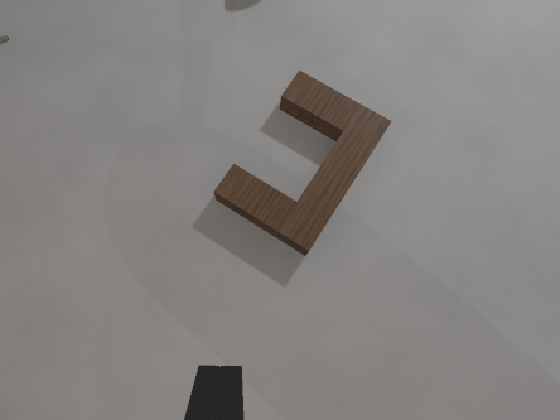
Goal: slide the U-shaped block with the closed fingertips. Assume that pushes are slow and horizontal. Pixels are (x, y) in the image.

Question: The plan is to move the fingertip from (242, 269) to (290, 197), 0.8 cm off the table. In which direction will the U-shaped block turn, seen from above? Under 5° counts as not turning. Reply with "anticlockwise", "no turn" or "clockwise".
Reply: no turn
